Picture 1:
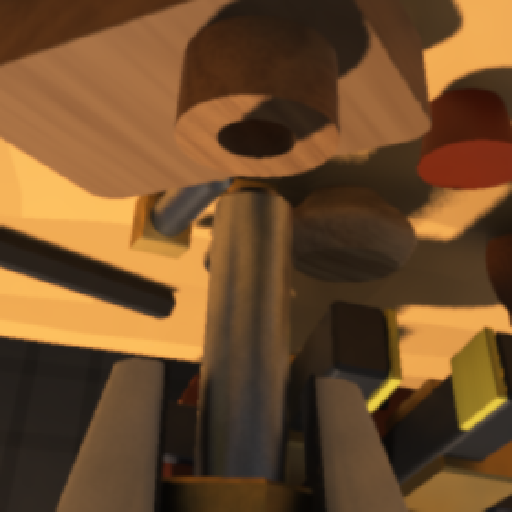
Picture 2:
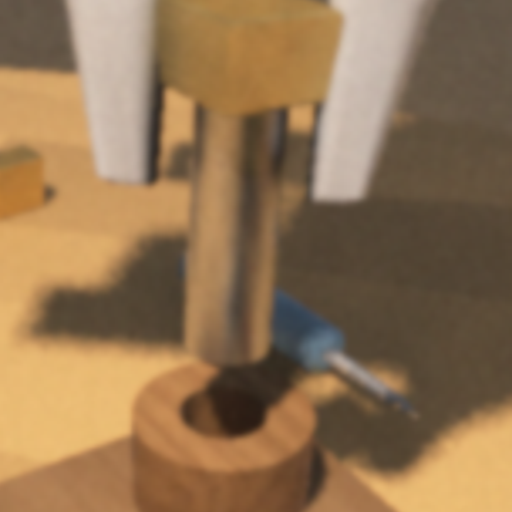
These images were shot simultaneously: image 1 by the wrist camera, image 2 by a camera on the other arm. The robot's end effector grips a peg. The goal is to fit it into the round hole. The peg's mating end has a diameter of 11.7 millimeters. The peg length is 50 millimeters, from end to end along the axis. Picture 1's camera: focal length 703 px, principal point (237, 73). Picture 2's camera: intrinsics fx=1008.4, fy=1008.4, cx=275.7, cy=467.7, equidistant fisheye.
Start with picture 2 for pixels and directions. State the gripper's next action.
It's lined up and straight, so guide it straight in.
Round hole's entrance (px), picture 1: (256, 139)
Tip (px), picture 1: (253, 197)
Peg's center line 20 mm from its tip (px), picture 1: (247, 332)
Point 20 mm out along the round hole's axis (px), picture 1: (250, 260)
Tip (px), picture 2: (226, 353)
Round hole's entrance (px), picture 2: (223, 412)
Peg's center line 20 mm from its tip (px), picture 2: (234, 223)
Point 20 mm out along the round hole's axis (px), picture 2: (230, 291)
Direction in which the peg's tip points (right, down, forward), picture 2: [-0.07, 0.77, 0.64]
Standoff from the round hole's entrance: 10.1 mm
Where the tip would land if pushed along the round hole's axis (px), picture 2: (223, 411)
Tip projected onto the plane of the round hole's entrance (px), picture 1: (256, 139)
